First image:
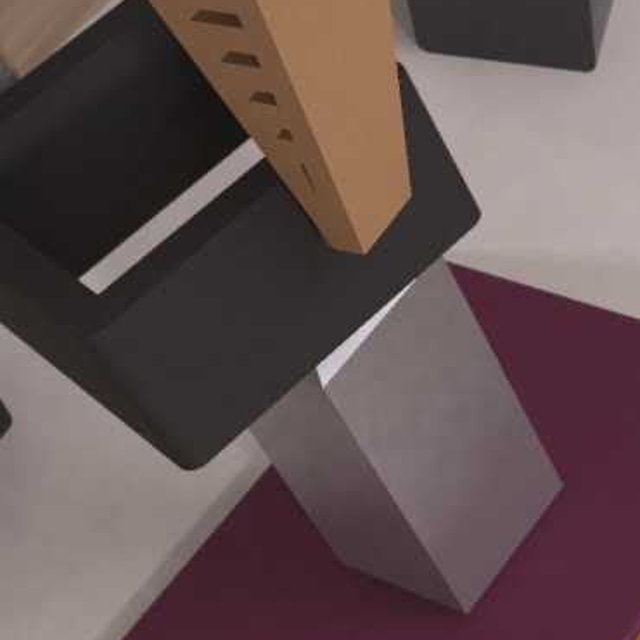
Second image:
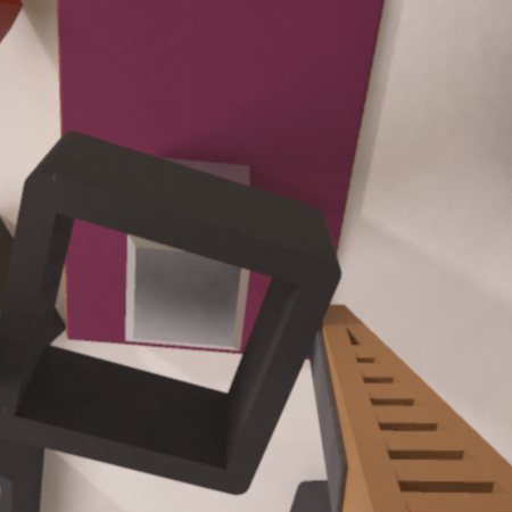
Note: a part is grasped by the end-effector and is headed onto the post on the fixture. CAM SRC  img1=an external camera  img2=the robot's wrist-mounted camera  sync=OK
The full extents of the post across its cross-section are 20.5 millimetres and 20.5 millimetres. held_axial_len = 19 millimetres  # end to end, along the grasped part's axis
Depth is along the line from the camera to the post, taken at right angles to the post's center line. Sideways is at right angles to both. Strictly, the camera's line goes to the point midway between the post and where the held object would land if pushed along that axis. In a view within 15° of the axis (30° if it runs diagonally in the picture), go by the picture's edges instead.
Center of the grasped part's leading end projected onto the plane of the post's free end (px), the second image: (169, 256)
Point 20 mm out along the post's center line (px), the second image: (177, 363)
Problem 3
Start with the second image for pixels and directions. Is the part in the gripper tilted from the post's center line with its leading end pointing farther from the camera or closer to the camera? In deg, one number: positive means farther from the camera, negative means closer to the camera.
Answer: 1.5
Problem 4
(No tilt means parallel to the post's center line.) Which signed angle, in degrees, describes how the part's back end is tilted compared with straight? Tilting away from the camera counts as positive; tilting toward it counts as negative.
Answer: -1.5°
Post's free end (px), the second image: (186, 299)
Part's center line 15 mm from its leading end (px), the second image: (153, 337)
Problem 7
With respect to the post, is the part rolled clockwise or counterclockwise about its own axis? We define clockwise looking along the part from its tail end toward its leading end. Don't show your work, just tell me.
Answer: Clockwise
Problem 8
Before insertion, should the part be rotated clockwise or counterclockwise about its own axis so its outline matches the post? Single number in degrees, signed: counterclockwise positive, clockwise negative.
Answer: 12.4
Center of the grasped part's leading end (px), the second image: (163, 288)
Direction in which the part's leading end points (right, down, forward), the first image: [0.23, 0.61, 0.76]
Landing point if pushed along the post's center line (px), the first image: (284, 342)
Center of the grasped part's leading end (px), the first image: (236, 267)
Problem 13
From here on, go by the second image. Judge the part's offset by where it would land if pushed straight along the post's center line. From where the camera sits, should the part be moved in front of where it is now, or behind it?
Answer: behind
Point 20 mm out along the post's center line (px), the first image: (223, 148)
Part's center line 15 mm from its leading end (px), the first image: (163, 161)
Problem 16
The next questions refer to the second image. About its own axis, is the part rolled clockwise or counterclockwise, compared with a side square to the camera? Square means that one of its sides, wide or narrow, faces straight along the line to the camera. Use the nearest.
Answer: Clockwise
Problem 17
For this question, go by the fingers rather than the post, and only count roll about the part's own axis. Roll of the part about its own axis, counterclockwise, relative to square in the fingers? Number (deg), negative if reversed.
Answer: -17.5
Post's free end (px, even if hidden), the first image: (307, 285)
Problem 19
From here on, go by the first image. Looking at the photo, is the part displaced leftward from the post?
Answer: Yes
